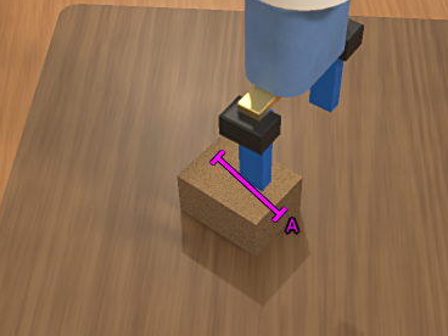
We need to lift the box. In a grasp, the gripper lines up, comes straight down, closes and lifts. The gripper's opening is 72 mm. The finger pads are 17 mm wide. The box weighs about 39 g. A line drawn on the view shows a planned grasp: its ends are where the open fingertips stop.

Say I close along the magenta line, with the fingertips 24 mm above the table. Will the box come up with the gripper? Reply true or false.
false
